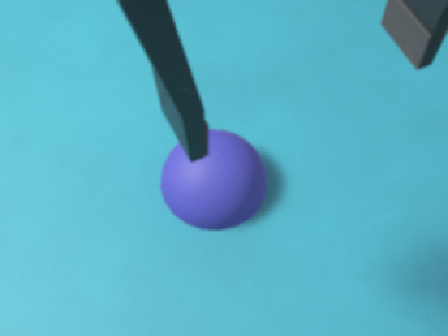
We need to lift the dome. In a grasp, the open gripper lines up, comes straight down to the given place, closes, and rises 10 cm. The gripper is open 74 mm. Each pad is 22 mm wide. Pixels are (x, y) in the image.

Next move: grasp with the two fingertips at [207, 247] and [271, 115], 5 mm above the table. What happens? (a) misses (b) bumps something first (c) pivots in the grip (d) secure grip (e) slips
d
